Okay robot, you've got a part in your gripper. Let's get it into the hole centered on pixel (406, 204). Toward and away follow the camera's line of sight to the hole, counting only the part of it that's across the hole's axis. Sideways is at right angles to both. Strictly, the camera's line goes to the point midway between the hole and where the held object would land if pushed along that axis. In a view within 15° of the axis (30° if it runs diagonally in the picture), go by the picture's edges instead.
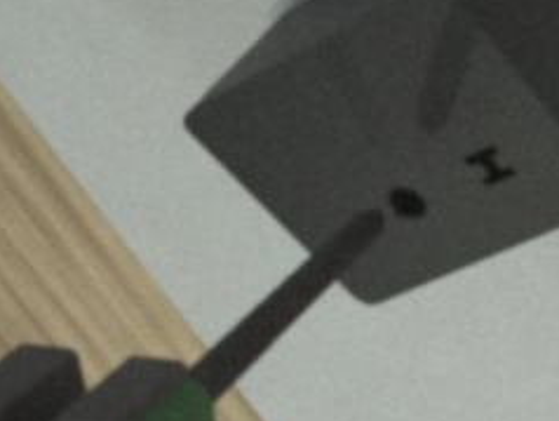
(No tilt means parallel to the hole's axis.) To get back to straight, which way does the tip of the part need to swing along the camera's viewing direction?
Toward the camera

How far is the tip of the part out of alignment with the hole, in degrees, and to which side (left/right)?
7 degrees, right

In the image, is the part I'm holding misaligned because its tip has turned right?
Yes

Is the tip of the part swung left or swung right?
It's swung right.

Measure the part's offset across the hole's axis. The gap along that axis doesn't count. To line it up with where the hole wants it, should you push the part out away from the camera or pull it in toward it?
Push out

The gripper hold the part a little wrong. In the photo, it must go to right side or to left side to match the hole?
Right side
